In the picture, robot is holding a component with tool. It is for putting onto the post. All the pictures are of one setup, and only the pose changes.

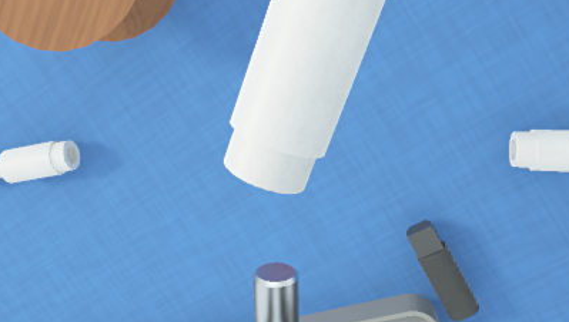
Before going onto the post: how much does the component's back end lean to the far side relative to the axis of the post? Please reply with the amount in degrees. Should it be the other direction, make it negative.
0.0

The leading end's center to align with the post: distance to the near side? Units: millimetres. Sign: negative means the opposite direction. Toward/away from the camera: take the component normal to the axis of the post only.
+3

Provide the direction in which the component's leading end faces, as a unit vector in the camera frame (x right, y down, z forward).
[-0.32, 0.91, 0.26]

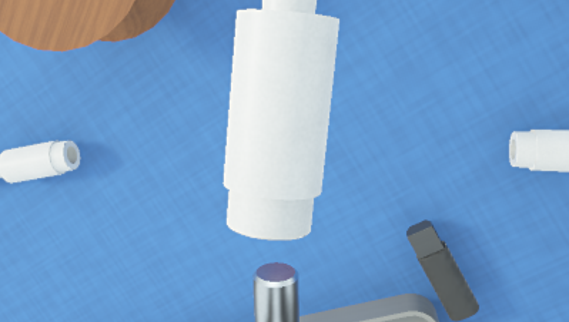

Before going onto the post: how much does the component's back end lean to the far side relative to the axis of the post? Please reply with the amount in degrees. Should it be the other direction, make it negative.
+7.6

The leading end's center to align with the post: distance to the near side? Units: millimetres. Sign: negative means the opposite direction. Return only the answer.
+1

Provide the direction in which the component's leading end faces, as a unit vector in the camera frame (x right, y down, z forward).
[-0.09, 0.99, 0.15]

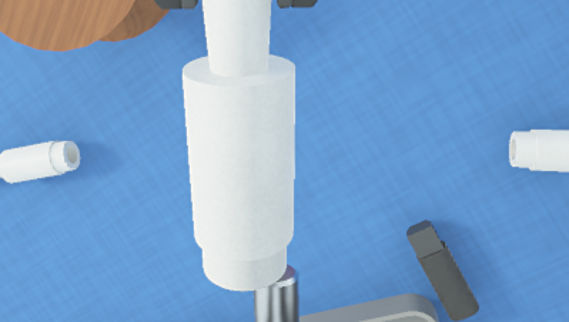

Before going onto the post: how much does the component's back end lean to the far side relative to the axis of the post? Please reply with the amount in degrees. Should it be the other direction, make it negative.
-8.7

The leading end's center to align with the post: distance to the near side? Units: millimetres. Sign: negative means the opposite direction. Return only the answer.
+1

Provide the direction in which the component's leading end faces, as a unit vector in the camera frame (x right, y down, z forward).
[0.02, 0.91, 0.42]

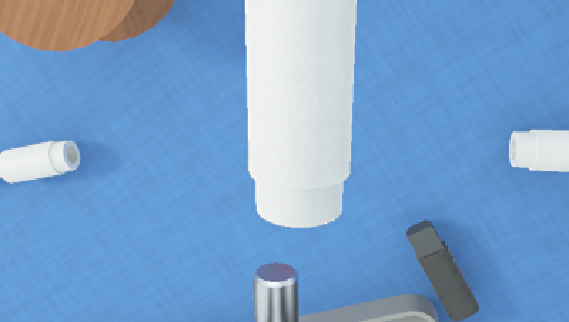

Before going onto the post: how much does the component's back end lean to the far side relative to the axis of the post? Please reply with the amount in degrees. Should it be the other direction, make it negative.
-1.6

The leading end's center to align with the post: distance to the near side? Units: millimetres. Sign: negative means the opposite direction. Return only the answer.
+1

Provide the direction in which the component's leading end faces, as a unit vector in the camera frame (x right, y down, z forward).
[0.02, 0.95, 0.30]
